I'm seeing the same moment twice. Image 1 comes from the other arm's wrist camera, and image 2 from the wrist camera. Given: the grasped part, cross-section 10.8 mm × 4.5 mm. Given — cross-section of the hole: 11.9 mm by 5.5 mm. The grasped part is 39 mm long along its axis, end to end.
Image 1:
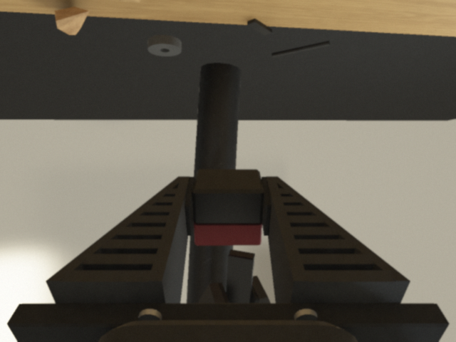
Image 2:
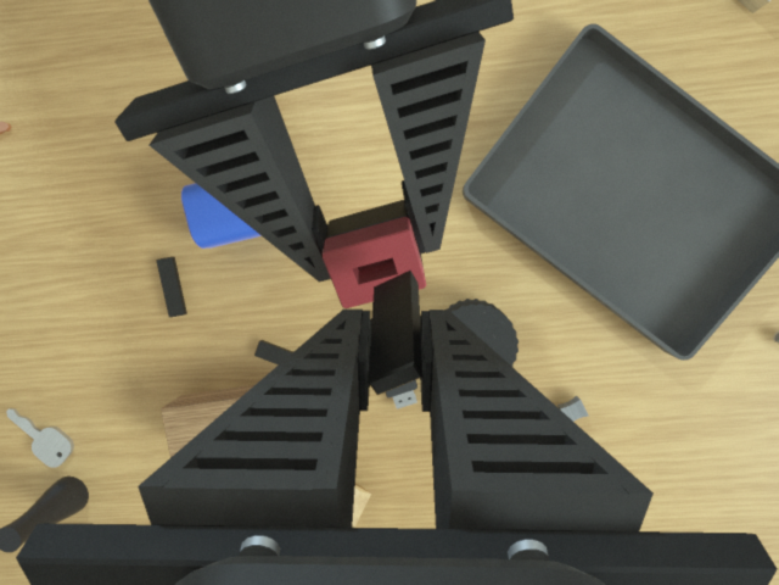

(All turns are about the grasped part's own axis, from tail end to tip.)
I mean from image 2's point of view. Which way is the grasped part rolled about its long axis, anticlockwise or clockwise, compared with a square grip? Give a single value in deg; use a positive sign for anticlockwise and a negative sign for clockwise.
29
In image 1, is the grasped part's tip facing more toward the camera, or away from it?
toward
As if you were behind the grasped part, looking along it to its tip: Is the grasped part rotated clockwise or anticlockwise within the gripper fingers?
anticlockwise
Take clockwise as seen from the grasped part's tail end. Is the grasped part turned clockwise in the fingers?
no
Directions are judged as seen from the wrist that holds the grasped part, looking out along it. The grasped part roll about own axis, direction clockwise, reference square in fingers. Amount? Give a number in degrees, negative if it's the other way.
-29
